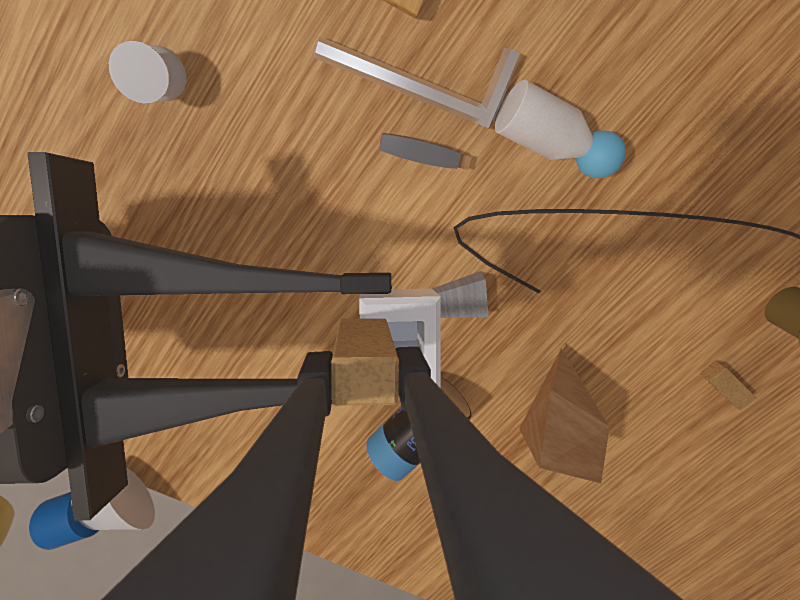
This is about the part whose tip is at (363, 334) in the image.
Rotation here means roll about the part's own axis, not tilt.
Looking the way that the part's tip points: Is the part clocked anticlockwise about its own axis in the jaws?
No
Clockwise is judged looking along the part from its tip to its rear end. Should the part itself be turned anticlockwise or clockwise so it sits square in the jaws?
Clockwise
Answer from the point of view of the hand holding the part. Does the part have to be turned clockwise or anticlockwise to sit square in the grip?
Anticlockwise
